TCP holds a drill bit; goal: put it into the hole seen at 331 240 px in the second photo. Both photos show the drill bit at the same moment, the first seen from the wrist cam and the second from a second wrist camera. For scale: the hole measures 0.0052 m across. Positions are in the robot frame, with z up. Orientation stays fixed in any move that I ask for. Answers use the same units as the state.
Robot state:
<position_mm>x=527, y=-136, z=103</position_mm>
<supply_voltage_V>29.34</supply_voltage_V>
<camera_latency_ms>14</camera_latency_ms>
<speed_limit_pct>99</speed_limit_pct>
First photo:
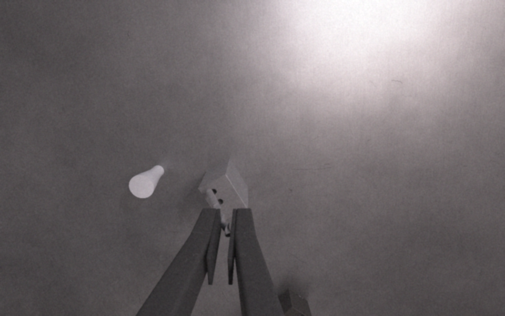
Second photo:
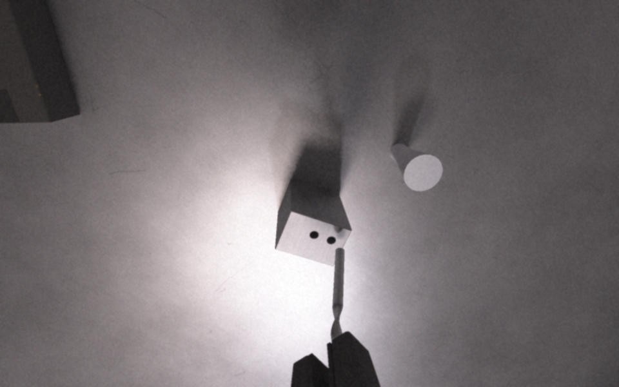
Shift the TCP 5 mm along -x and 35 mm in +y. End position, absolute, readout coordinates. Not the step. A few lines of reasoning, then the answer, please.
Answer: Now at x=527, y=-136, z=103
Move by x=-5, y=35, z=0
x: 527 - 5 = 522
y: -136 + 35 = -101
z: 103 + 0 = 103
Answer: x=522, y=-101, z=103
